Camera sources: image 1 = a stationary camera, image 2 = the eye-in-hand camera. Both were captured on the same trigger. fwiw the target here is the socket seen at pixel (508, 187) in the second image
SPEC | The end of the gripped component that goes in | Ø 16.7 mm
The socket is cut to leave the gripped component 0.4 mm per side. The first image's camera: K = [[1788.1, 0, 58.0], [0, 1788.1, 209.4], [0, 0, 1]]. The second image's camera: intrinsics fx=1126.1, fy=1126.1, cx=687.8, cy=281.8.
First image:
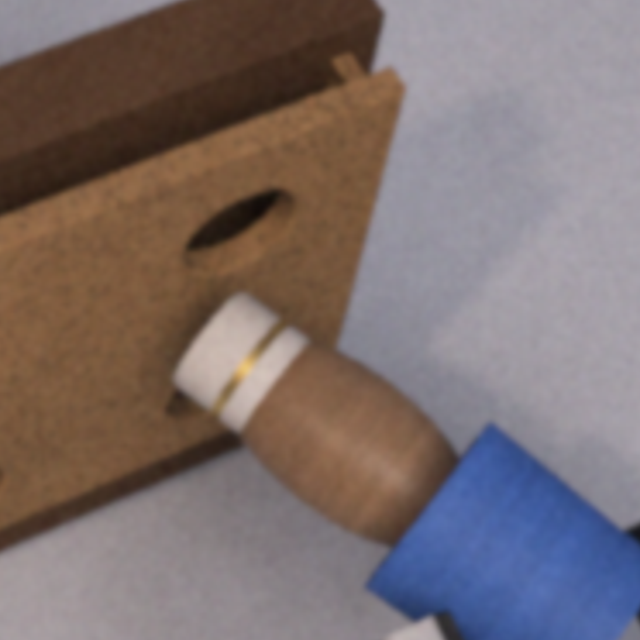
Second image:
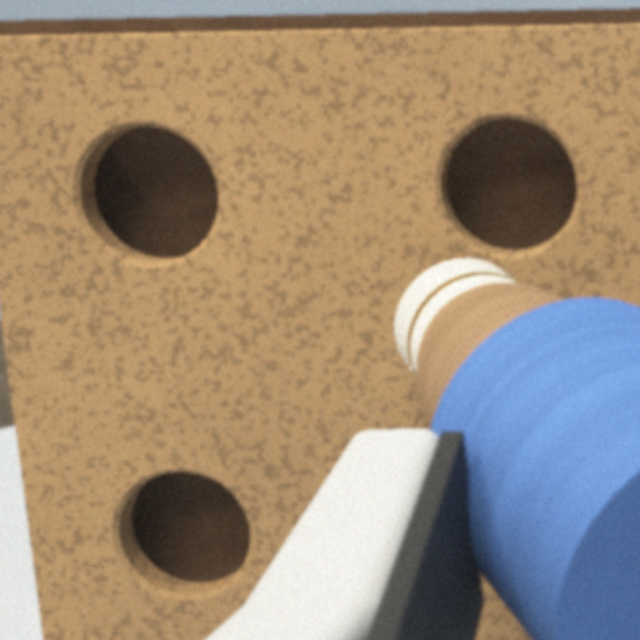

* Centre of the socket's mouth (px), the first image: (241, 234)
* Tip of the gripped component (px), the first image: (208, 336)
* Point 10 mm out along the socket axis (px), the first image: (276, 290)
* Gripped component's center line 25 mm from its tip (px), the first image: (349, 444)
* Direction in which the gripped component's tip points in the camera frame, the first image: [-0.77, -0.59, 0.23]
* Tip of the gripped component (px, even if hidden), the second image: (459, 320)
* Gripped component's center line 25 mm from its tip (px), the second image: (527, 391)
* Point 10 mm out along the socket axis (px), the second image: (497, 195)
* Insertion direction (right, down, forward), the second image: [-0.02, -0.18, 0.98]
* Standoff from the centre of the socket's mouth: 4.7 mm
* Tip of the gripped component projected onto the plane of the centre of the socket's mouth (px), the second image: (465, 313)
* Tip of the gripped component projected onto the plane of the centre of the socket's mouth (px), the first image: (192, 310)
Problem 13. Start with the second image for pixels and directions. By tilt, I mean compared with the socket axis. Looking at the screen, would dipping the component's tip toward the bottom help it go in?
Yes
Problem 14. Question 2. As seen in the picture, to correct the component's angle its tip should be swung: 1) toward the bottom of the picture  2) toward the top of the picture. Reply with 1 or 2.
1
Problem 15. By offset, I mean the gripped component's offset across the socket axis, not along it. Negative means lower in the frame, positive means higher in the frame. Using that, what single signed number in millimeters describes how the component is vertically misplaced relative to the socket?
-16.4 mm
